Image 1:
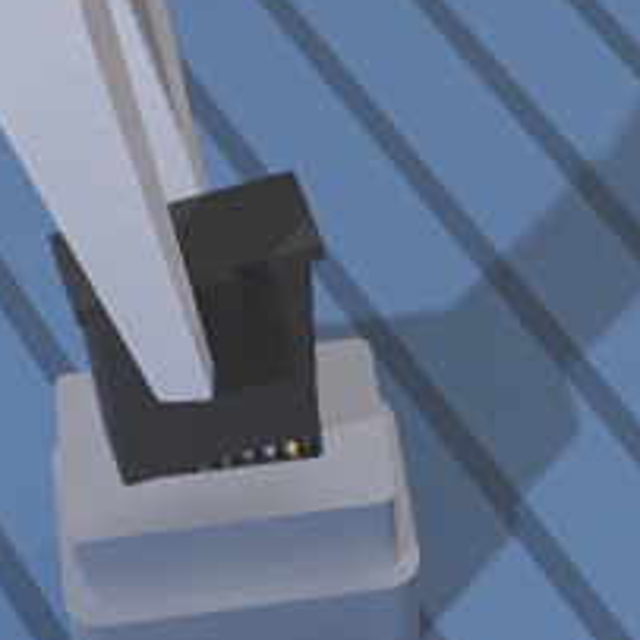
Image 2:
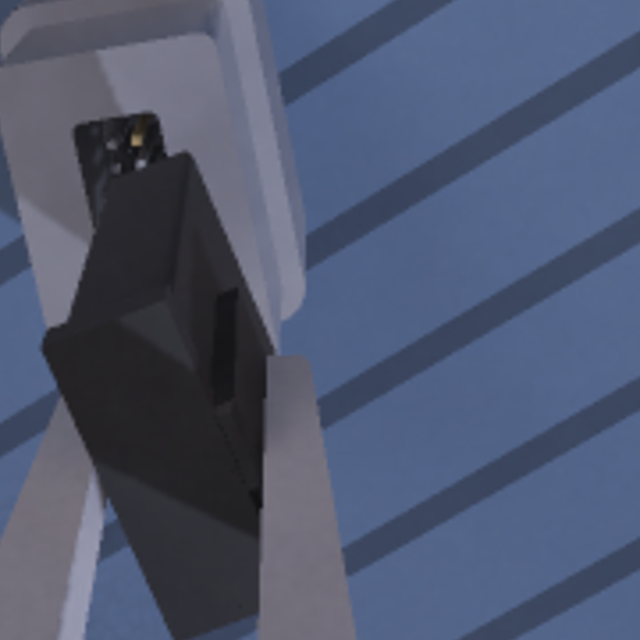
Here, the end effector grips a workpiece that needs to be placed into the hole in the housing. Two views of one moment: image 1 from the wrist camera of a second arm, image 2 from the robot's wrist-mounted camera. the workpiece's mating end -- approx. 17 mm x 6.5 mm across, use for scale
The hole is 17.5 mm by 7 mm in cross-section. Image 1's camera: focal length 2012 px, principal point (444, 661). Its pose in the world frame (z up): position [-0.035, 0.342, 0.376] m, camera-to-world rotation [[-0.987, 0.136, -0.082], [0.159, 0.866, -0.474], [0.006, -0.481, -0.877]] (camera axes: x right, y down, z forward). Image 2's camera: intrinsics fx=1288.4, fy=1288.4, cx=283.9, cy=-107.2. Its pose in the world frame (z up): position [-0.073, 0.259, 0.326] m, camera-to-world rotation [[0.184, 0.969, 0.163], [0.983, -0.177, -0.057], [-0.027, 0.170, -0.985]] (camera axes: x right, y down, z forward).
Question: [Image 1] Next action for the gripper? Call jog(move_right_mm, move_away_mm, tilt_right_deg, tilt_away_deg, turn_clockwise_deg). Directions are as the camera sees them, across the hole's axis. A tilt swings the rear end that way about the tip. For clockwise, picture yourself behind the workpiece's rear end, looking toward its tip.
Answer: jog(0.8, 5.3, -1, 3, 11)

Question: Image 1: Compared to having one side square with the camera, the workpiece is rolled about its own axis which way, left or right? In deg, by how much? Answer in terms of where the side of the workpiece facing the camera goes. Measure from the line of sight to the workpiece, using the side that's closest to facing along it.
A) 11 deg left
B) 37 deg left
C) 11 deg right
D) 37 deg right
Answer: C

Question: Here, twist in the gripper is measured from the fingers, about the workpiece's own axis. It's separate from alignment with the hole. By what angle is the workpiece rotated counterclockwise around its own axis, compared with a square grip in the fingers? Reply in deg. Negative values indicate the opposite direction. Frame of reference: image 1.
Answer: 20

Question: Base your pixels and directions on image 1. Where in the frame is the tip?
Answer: (212, 429)

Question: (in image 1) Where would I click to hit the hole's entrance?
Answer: (222, 437)

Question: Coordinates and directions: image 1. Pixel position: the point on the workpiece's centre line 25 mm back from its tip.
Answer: (186, 243)

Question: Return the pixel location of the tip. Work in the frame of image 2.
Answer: (192, 267)

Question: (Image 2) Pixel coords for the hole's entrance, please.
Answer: (136, 221)

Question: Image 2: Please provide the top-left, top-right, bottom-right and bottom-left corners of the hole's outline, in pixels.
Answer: (70, 124), (157, 109), (200, 314), (116, 328)

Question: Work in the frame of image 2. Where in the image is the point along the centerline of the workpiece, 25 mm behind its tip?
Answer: (170, 470)

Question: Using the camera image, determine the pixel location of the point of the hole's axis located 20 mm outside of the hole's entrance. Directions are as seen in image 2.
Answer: (92, 352)

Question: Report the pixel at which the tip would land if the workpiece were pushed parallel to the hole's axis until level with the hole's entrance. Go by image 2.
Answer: (203, 217)

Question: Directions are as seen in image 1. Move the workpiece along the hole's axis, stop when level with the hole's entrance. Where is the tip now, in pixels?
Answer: (221, 487)
